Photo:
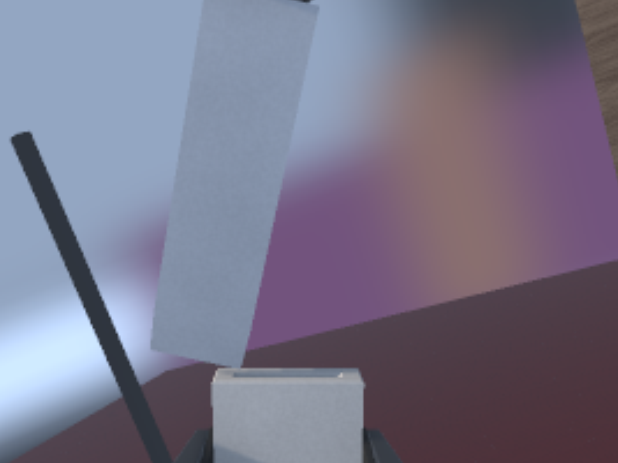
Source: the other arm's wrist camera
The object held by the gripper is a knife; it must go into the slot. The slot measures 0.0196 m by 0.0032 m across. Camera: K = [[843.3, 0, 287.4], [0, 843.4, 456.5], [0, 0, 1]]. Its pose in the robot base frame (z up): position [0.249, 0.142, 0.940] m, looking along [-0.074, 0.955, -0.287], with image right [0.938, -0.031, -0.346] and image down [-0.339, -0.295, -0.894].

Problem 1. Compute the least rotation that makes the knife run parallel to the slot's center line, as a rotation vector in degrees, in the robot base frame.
[-8, -12, 3]

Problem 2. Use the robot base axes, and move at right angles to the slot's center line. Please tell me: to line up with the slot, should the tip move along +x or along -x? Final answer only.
+x

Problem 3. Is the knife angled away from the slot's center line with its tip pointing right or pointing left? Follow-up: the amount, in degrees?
left, 12 deg

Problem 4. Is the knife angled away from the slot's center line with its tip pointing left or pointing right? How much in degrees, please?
left, 12 deg

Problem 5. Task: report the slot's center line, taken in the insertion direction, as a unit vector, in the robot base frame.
[-0.35, 0.01, -0.94]

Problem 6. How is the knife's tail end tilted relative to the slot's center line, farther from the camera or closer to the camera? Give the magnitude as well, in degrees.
closer, 9 deg

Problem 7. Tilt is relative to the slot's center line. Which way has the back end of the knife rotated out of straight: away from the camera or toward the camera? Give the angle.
Toward the camera, 9°

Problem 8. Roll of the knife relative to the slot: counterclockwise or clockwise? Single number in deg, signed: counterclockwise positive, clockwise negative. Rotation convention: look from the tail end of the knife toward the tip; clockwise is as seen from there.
0
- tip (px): (195, 358)
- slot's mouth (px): (287, 374)
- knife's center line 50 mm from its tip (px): (247, 79)
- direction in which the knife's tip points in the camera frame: [-0.22, 0.88, 0.43]
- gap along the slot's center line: 3.2 mm
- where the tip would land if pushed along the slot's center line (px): (196, 375)
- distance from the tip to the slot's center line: 17.7 mm
